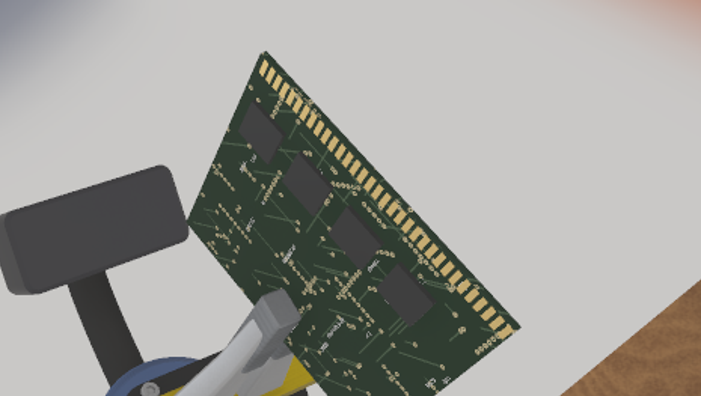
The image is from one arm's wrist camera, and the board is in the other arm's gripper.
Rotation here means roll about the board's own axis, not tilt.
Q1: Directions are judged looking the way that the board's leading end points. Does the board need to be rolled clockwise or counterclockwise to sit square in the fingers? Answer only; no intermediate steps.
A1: counterclockwise
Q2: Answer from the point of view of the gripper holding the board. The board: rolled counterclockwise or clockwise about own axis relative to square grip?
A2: clockwise
